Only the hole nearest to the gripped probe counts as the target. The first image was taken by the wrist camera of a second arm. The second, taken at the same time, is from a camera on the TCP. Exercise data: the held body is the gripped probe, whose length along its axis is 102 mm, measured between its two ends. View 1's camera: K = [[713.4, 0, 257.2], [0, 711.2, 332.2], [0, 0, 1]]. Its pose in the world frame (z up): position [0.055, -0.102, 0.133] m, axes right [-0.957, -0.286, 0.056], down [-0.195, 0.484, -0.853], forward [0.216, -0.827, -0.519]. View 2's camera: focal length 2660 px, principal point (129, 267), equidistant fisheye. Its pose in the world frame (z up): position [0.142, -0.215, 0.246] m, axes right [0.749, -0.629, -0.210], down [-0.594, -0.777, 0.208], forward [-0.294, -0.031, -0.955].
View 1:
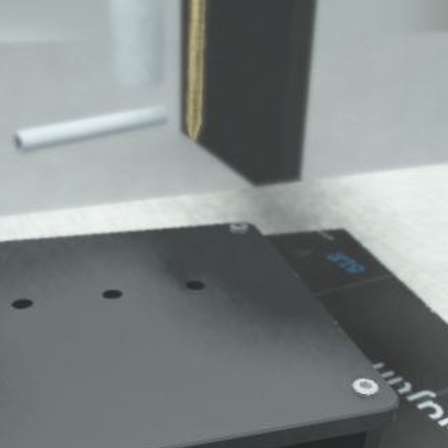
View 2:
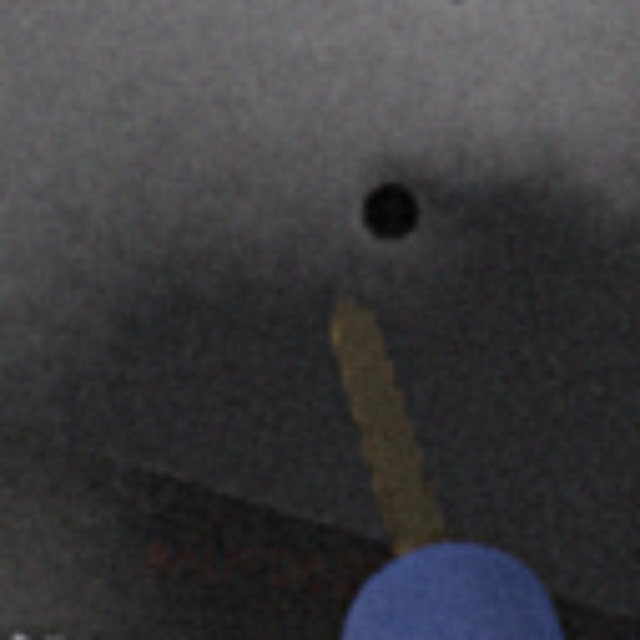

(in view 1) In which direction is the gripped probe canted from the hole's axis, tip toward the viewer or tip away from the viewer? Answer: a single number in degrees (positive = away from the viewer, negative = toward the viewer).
-18
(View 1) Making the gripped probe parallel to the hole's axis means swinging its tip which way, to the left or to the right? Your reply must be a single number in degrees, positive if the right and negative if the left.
1
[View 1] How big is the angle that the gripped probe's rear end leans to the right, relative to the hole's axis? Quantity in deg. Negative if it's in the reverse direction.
1
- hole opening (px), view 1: (195, 285)
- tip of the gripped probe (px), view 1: (193, 144)
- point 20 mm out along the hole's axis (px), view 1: (197, 197)
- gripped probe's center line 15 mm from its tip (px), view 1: (195, 62)
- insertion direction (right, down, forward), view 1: [-0.06, 0.85, 0.52]
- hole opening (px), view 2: (390, 212)
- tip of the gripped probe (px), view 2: (344, 299)
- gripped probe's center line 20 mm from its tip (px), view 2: (389, 445)
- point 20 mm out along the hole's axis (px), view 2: (354, 272)
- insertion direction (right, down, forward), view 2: [0.21, -0.21, 0.96]
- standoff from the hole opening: 30.5 mm
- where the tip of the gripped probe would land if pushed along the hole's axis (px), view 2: (401, 205)
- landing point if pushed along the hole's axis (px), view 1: (191, 284)
